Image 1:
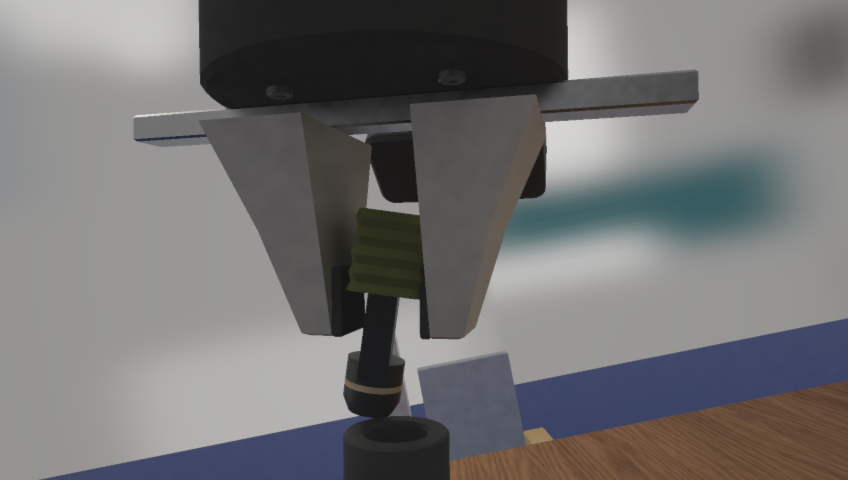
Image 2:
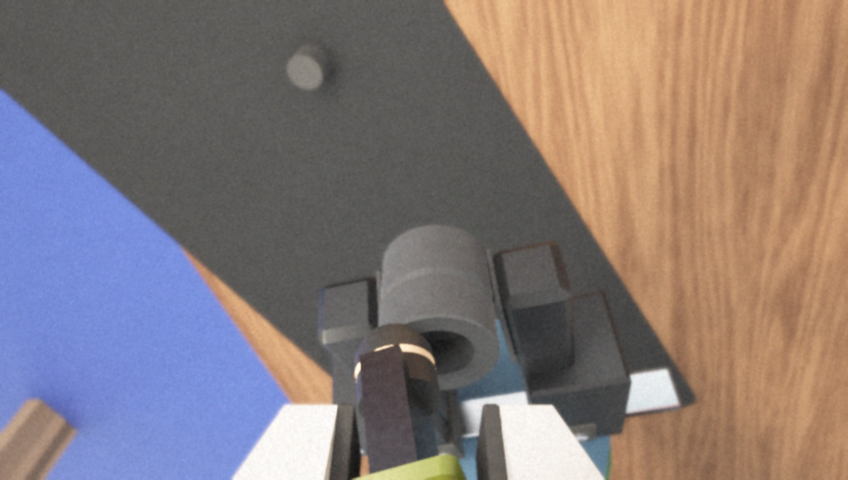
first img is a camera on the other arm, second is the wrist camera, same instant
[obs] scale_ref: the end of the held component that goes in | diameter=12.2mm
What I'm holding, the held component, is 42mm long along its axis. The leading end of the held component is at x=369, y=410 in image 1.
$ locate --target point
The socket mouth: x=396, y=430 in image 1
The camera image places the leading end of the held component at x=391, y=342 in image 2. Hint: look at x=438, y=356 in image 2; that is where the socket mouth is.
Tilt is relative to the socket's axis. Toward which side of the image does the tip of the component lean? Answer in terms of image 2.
Left
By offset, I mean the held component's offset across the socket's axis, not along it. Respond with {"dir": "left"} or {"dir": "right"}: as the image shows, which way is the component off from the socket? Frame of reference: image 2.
{"dir": "left"}
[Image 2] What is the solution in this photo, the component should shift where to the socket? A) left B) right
B
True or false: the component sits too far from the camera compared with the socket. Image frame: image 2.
False
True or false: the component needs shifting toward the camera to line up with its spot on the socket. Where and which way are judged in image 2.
False
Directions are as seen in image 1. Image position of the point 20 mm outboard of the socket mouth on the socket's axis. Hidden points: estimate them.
x=394, y=330
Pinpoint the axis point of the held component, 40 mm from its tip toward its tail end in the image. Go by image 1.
x=394, y=223
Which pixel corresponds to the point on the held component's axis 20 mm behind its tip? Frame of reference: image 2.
x=408, y=459
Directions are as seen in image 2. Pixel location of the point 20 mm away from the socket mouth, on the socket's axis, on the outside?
x=441, y=470
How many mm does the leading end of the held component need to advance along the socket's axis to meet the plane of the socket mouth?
1.9 mm
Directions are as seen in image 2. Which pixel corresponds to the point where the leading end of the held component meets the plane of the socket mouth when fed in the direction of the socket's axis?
x=391, y=333
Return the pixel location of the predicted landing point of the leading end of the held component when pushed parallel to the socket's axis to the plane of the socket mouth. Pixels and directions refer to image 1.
x=369, y=419
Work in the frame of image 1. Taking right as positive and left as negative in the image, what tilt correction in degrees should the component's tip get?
8°
